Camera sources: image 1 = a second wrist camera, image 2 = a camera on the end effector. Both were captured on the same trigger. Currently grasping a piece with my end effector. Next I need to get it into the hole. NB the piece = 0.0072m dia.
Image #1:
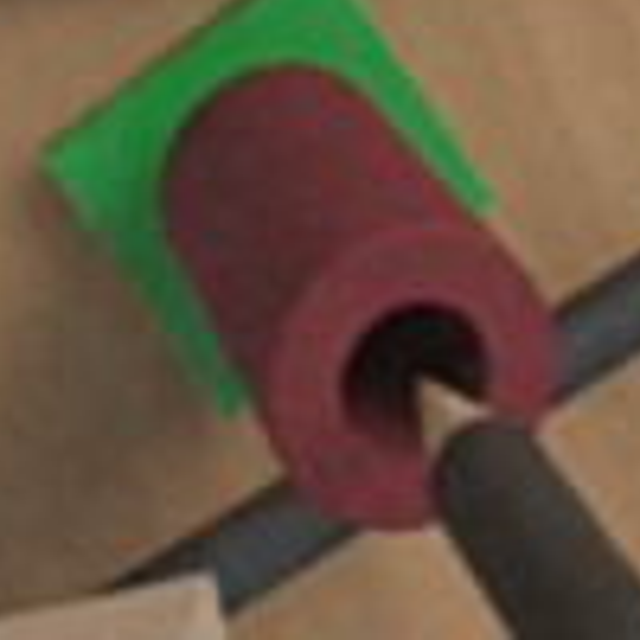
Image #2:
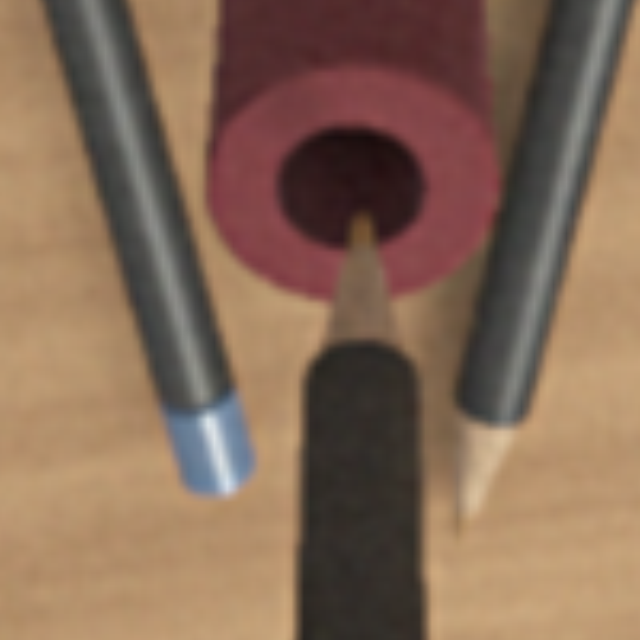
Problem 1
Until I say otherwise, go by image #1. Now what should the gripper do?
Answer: It's lined up and straight, so guide it straight in.
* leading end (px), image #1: (423, 386)
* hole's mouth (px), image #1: (415, 379)
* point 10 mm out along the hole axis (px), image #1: (452, 432)
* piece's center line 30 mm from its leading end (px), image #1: (549, 568)
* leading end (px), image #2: (362, 218)
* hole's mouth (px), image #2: (350, 188)
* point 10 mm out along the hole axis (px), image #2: (350, 286)
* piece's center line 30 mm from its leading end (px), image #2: (361, 556)
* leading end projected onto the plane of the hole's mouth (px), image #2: (362, 187)
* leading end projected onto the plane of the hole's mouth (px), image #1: (411, 369)
